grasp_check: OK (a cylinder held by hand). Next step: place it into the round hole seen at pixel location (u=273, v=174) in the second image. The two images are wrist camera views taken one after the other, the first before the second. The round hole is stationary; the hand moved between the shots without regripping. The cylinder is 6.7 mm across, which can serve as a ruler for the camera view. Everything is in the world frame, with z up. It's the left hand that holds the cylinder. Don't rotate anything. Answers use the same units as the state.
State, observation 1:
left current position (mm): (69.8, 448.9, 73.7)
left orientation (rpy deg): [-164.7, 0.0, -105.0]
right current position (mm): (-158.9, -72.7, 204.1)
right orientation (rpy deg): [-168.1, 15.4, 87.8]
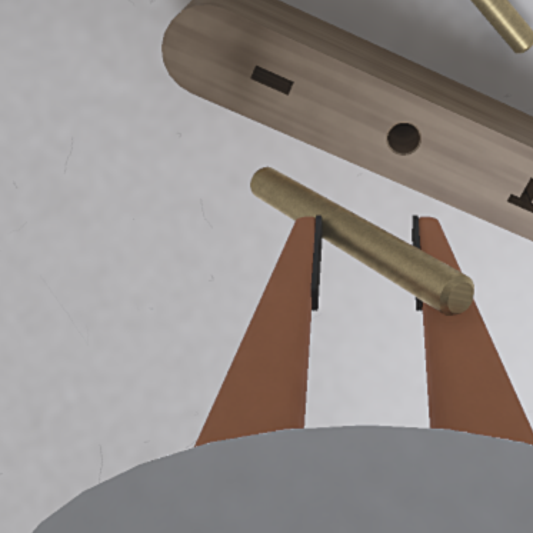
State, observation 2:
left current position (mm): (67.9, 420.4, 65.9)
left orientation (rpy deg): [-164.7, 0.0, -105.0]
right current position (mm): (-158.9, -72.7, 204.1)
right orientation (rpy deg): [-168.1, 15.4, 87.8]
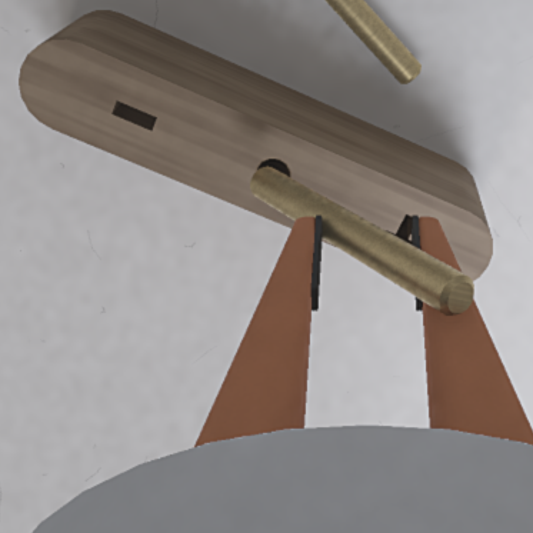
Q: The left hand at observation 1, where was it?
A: (69.8, 448.9, 73.7)
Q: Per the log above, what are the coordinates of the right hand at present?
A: (-158.9, -72.7, 204.1)
